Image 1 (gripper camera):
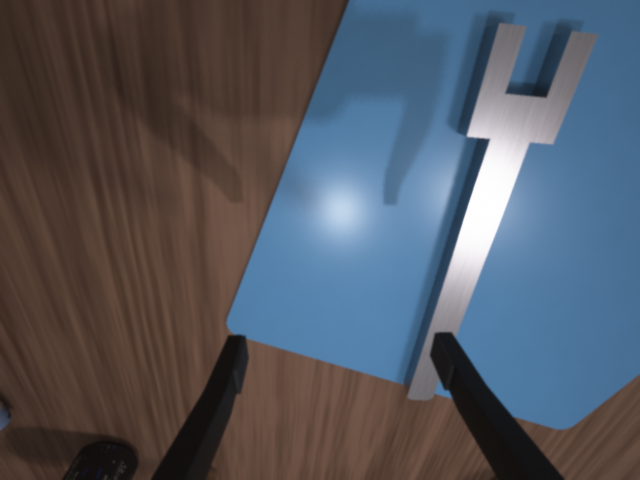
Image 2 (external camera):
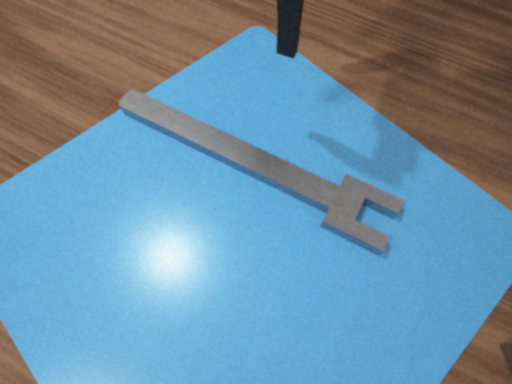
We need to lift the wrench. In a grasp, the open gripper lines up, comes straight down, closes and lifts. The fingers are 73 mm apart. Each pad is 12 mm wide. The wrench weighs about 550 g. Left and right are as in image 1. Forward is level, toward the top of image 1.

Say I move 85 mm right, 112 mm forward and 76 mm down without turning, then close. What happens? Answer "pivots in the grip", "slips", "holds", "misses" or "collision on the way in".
pivots in the grip

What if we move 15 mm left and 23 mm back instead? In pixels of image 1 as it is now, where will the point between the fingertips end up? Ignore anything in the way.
(304, 385)

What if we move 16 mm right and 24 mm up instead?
(393, 398)

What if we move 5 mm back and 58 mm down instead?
(331, 273)

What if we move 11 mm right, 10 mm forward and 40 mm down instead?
(355, 269)
